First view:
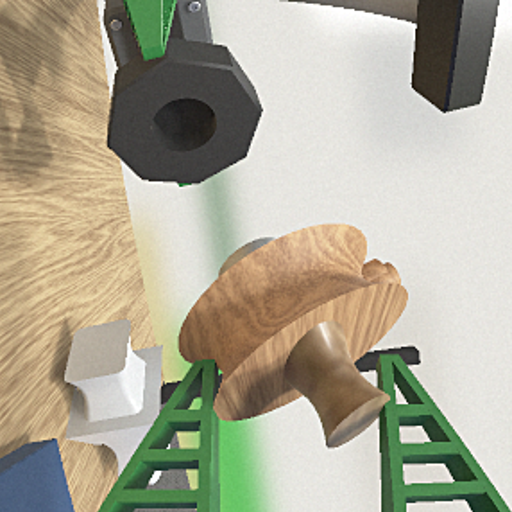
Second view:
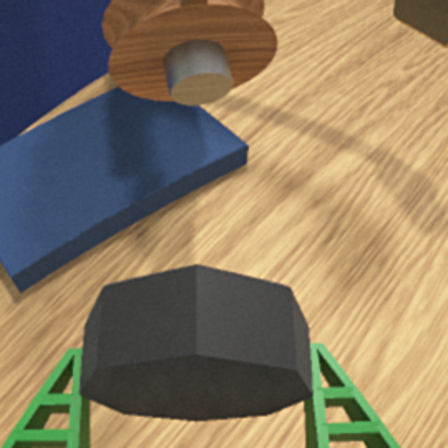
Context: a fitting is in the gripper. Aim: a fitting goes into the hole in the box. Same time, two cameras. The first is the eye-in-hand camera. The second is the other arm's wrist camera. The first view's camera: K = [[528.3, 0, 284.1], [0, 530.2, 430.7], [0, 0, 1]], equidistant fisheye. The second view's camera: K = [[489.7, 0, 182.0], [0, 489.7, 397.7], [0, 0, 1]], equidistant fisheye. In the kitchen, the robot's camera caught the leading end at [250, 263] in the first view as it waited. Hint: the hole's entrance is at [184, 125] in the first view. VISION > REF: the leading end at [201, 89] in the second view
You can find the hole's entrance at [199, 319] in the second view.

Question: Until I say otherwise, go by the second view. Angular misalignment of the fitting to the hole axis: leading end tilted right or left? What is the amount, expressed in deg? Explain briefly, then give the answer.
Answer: Leading end at [201, 89]
30 mm back along its center line: [183, 15]
If it were straight, that would be at [200, 36]
The difference has a component of 16.8 px left
At about 3.2 px/mm, that's 16.8 / 3.2 = 5.2 mm
Its back end leans asin(5.2 / 30) = 10° that way, so its leading end points right
So: 10° right
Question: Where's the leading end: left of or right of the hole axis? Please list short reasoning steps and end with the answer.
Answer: Leading end at [201, 89], hole at [199, 319]
Gap along the axis ≈ 68.5 mm
Pushed straight in, it lands at [203, 298]
Its miss has a component of 4.3 px right
Scale that way ≈ 4.54 px/mm
Offset = 4.3 / 4.54 = 0.9 mm
So: Right
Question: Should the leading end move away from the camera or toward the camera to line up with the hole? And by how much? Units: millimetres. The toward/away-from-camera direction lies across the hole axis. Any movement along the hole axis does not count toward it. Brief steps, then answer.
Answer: The second view: leading end at [201, 89], hole at [199, 319]
The first view: leading end at [250, 263], hole at [184, 125]
Let g be the gap along the axis, d the offset away from the second view's camera, and s the offset to the right in the second view
s ≈ 0.9 mm
In the second view it looks 66.8 mm out along the axis: 0.91 g - 0.41 d = 66.8
In the first view it looks 10.7 mm across the axis (right is positive): -1.0 d - 0.06 s = 10.7
Solving: g = 68.6 mm, d = -10.8 mm
So: 10.8 mm away
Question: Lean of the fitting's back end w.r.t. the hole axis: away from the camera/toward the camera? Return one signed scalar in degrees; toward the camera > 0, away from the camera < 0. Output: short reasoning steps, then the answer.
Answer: Leading end at [201, 89]
30 mm back along its center line: [183, 15]
If it were straight, that would be at [200, 36]
The difference has a component of 24.0 px toward the camera
At about 2.48 px/mm, that's 24.0 / 2.48 = 9.7 mm
Its back end leans asin(9.7 / 30) = 19° that way, so its leading end points away from the camera
So: 19
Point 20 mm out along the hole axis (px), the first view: [189, 159]
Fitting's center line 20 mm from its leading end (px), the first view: [294, 328]
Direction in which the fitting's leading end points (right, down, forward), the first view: [-0.51, -0.83, 0.20]
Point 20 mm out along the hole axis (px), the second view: [199, 246]
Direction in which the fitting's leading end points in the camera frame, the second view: [0.17, 0.98, 0.06]
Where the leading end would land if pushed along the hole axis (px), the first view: [216, 116]
